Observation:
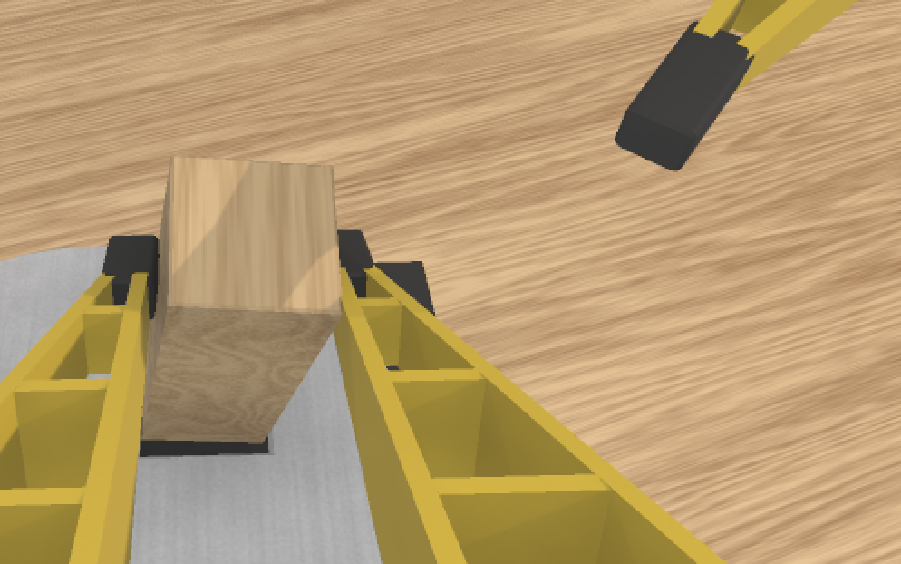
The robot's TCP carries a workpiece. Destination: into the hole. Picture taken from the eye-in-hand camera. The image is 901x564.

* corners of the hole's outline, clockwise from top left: x=143, y=351, x=262, y=347, x=269, y=450, x=138, y=454
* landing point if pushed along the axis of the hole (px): x=203, y=398
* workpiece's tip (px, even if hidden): x=202, y=384

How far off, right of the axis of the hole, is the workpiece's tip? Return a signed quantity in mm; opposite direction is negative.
0.0
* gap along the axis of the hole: 5.2 mm
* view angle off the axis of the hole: 35 degrees

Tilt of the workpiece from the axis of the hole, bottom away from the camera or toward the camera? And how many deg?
away, 17 degrees

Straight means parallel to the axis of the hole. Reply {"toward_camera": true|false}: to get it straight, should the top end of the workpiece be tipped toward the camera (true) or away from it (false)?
{"toward_camera": false}

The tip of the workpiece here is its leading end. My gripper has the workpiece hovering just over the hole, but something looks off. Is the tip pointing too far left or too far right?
Too far left.
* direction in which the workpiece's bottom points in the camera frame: [-0.12, 0.43, 0.89]

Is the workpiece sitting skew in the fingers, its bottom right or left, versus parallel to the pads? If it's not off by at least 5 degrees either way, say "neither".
left
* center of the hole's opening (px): x=203, y=398
